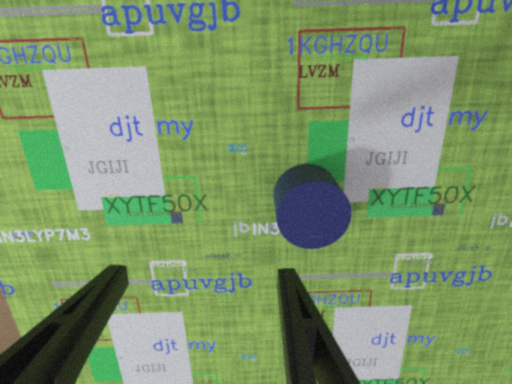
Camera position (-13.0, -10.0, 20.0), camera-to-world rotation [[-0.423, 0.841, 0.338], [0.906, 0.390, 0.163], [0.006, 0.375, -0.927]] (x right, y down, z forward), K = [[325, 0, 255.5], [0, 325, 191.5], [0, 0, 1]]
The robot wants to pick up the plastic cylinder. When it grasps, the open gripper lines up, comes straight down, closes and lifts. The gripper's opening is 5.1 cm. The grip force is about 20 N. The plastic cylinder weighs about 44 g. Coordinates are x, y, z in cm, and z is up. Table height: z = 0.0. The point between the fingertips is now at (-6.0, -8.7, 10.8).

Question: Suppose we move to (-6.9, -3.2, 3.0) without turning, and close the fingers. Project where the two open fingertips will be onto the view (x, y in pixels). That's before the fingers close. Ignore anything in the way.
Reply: (271, 214) and (358, 216)

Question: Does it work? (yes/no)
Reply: yes
